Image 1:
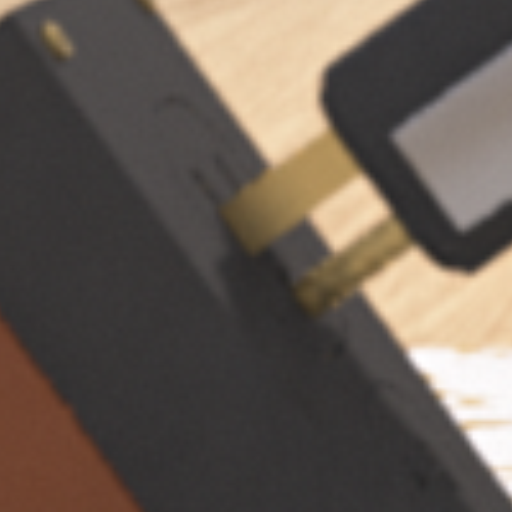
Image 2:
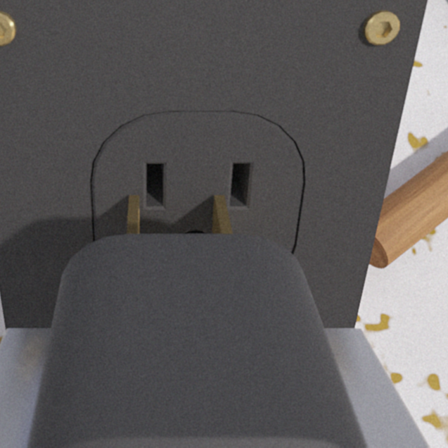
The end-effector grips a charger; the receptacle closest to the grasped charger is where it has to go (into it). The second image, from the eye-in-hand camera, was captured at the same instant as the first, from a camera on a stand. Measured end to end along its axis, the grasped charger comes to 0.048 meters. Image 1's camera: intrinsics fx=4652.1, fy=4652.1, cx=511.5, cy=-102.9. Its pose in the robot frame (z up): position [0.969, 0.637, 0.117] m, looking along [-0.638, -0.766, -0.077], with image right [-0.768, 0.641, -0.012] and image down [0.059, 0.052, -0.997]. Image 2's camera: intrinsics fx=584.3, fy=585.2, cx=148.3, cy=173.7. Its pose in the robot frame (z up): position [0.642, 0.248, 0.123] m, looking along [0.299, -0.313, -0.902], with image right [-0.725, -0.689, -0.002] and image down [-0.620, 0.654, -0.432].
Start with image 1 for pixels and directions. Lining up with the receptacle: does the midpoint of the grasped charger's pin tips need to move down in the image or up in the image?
up

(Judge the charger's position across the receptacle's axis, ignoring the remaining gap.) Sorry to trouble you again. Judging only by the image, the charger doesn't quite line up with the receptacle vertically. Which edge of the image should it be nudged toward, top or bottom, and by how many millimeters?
Top, 4.4 mm

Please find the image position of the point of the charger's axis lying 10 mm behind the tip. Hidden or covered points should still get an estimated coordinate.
(341,210)

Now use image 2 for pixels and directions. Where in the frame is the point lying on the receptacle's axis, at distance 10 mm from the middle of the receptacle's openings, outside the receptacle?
(201,254)

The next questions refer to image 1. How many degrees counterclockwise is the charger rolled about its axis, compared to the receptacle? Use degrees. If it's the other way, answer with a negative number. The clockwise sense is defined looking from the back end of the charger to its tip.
-0.1

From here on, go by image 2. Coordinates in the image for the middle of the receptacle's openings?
(196,215)

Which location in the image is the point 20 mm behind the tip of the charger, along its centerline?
(181,331)

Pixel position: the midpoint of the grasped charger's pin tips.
(175,239)

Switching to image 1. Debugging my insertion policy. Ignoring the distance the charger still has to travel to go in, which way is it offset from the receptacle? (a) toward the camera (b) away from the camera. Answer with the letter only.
a

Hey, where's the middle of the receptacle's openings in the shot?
(251,226)

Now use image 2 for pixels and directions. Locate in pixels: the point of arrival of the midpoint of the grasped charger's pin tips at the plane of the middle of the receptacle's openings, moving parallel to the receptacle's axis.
(175,239)

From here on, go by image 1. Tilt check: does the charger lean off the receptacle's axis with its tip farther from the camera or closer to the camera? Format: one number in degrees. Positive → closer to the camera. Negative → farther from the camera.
0.0

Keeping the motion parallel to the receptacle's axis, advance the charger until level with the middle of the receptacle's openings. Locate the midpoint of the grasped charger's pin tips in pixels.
(269,262)

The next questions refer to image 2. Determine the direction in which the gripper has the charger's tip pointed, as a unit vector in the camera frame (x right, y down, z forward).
[0.00, -0.48, 0.88]

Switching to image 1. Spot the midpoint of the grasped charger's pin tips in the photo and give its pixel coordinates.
(270,261)
